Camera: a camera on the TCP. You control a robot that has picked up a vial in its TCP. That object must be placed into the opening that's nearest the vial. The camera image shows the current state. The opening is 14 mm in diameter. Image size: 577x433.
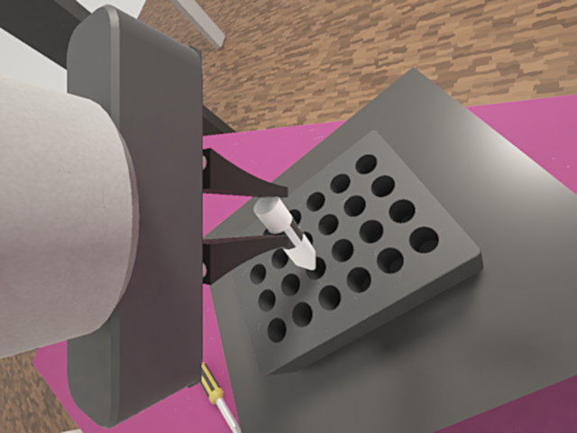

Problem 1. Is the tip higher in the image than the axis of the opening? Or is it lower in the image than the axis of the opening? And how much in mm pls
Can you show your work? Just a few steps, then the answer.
Tip at (312, 267), opening at (315, 268)
Gap along the axis ≈ 2.1 mm
Pushed straight in, it lands at (314, 268)
Its miss has a component of 0.5 px down in the image
Scale that way ≈ 1.7 px/mm
Offset = 0.5 / 1.7 = 0.3 mm
So: Lower, 0.3 mm

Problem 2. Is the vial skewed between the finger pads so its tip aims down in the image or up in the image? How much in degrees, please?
Down, 40°

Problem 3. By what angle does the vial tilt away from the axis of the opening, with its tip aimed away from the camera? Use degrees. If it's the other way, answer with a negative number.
-5

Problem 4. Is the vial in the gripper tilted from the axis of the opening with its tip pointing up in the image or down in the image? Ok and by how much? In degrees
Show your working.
Tip at (312, 267)
50 mm back along its center line: (272, 212)
If it were straight, that would be at (260, 245)
The difference has a component of 35.3 px up in the image
At about 2.13 px/mm, that's 35.3 / 2.13 = 16.6 mm
Its rear end leans asin(16.6 / 50) = 19° that way, so its tip points down in the image
So: Down, 19°

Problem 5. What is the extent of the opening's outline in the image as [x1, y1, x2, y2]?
[305, 256, 326, 279]

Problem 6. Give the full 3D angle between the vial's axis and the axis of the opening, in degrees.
20°
